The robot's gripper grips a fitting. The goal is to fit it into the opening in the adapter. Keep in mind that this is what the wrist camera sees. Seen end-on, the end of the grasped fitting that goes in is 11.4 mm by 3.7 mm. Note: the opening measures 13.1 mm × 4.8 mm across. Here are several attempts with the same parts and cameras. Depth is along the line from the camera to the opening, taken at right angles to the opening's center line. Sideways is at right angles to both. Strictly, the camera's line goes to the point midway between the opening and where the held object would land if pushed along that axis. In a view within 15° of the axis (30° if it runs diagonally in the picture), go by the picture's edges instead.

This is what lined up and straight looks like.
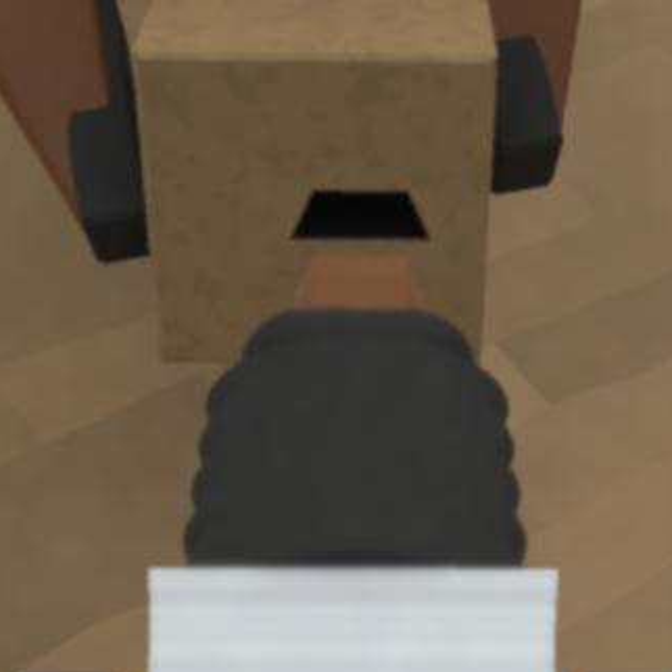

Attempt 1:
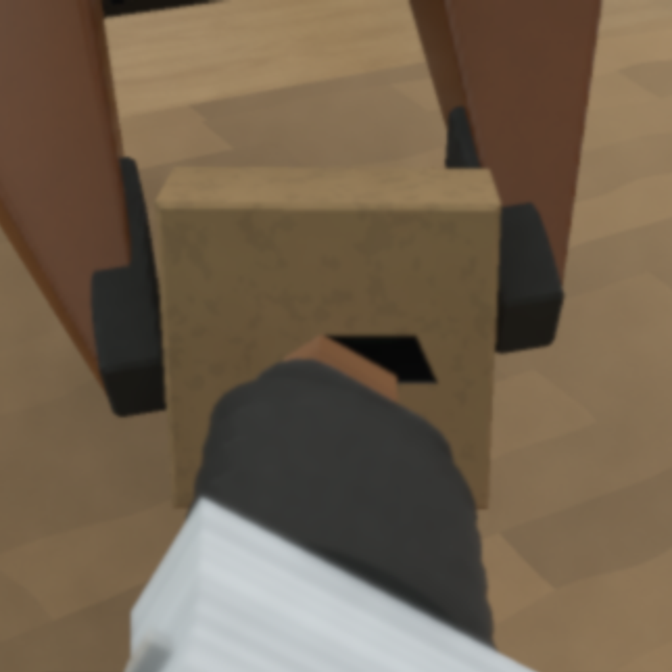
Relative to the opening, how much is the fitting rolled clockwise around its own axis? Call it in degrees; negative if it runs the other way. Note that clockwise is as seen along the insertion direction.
31
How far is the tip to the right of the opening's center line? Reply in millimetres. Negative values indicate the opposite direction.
-2.1
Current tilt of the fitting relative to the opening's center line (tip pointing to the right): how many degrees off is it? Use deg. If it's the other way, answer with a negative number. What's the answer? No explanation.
0
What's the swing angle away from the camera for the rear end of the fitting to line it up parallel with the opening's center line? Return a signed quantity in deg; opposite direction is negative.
-2
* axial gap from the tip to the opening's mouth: 9.6 mm

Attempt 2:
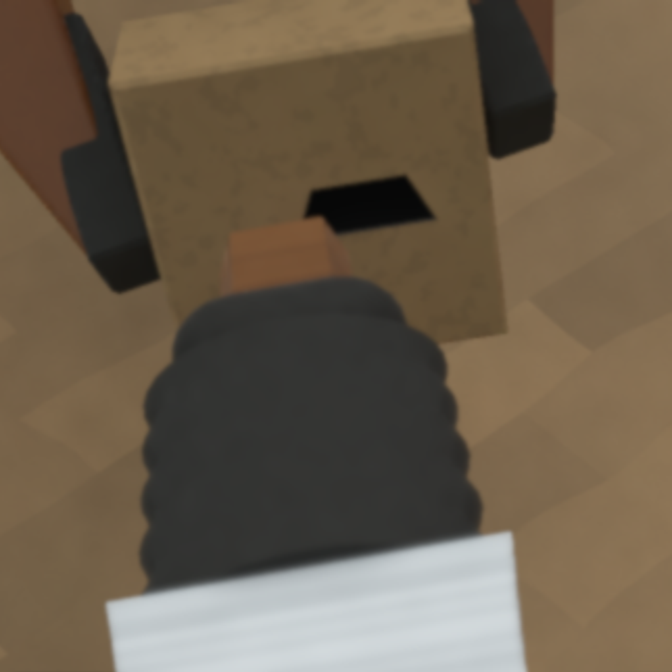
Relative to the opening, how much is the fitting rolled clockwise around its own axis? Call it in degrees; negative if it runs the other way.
1
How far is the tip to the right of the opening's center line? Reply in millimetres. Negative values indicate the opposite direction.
-7.6
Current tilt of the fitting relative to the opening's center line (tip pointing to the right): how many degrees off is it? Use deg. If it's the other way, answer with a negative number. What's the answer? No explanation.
-3
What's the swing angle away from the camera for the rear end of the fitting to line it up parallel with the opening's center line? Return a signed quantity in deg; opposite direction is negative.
-2
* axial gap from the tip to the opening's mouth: 10.8 mm

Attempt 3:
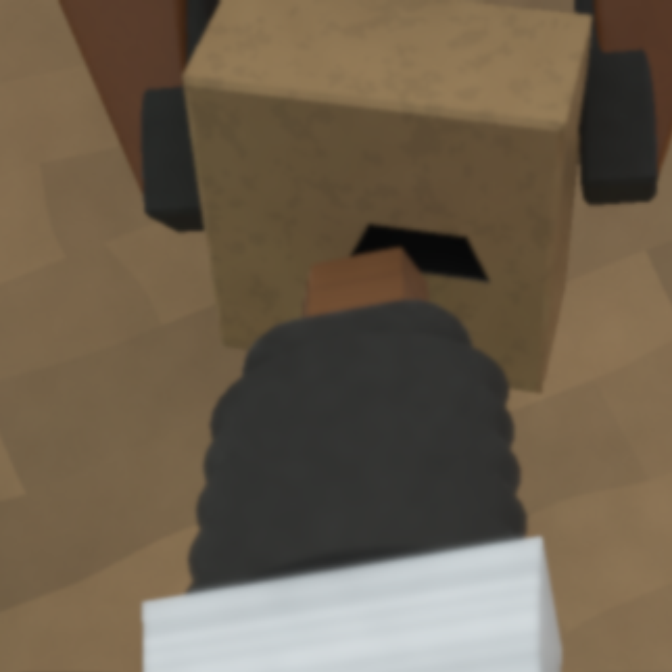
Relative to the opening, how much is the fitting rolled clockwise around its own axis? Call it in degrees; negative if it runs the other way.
-12
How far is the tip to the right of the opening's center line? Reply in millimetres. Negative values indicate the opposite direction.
-4.2
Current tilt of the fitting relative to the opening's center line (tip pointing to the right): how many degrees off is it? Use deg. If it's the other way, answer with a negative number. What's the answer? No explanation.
-9
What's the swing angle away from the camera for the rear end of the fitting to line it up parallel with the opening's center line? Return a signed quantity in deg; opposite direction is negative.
18
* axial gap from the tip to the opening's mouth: 4.3 mm

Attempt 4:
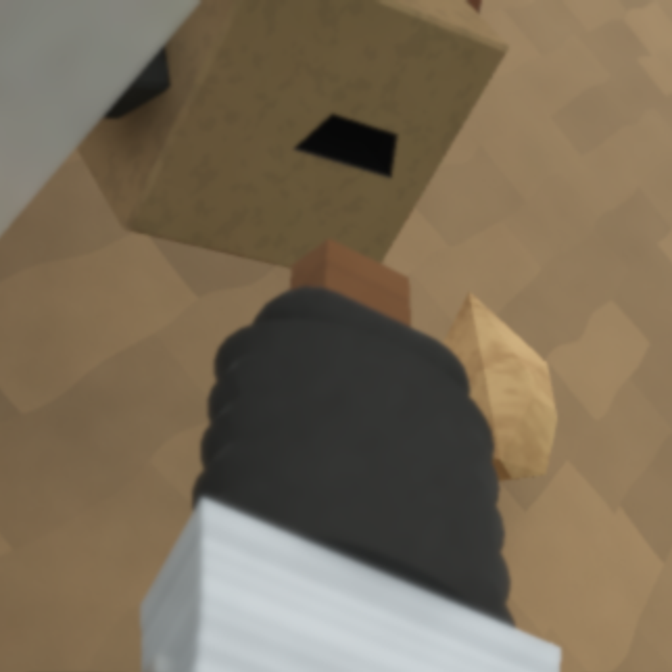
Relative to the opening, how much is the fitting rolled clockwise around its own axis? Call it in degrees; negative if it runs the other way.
-1
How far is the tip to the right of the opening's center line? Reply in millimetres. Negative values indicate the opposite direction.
-7.0
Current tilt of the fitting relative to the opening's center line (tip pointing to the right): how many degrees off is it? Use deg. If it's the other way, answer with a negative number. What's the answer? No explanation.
15
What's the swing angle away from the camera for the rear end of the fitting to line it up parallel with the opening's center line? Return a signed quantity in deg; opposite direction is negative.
24
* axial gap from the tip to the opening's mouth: 28.3 mm

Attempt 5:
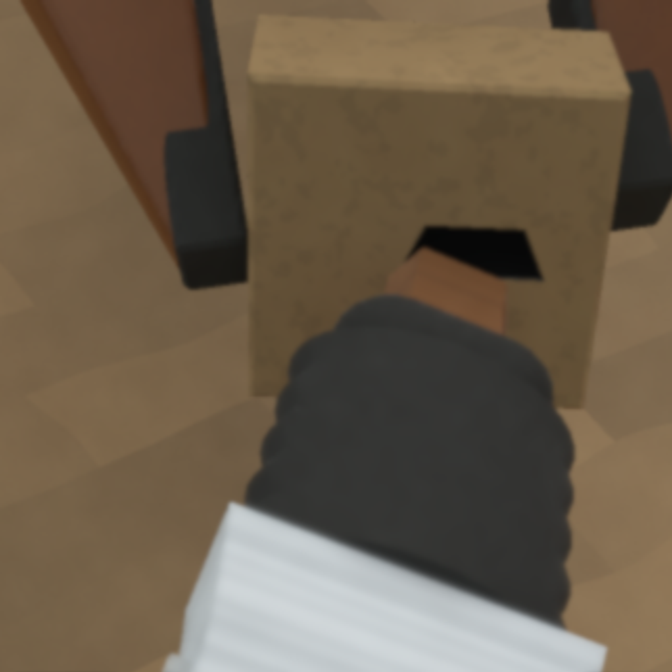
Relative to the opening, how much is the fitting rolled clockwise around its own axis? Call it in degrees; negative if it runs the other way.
18
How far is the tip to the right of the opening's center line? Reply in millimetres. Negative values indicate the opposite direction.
-1.7
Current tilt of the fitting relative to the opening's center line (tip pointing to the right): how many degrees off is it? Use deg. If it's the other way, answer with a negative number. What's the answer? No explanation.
7
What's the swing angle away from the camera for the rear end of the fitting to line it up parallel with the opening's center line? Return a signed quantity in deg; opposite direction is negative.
1
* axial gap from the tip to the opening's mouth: 4.1 mm

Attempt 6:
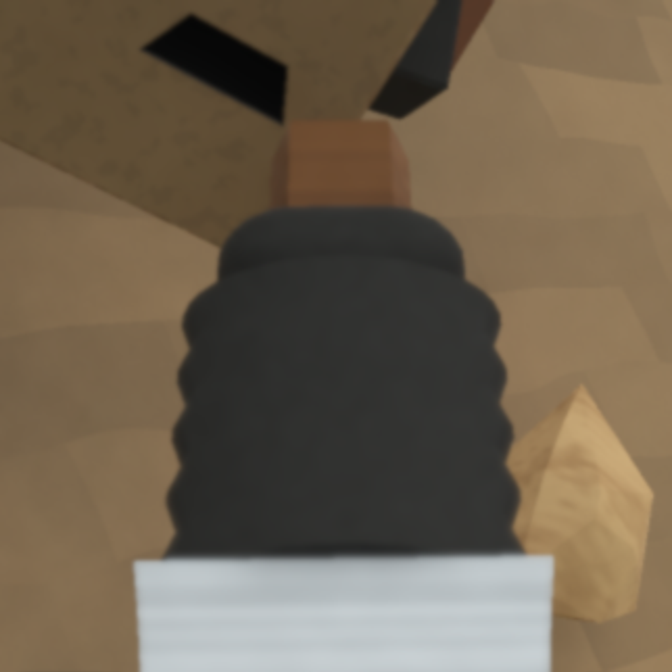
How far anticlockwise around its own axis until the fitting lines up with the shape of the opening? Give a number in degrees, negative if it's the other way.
-31
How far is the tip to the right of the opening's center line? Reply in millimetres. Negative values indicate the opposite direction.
9.7
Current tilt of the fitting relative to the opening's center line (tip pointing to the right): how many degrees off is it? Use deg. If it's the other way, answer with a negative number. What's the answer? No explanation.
-1
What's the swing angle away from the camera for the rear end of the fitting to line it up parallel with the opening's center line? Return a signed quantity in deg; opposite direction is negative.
-7
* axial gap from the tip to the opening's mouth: 5.0 mm

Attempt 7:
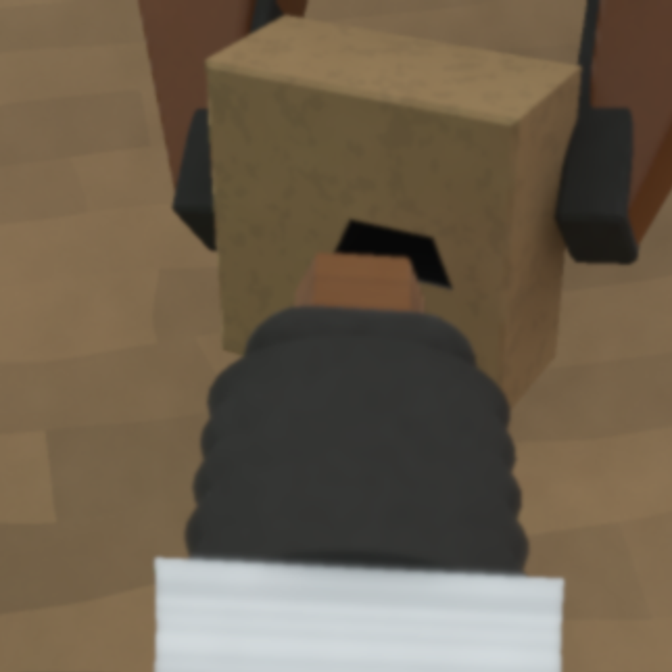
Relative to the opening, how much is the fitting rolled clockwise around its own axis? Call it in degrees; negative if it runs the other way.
4
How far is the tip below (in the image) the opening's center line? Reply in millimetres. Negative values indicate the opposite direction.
-0.3
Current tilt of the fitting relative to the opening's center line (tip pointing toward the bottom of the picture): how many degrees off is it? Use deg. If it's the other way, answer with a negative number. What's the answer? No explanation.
-20
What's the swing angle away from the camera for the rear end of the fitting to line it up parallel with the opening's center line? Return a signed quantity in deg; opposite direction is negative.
19
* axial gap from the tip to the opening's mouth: 12.7 mm
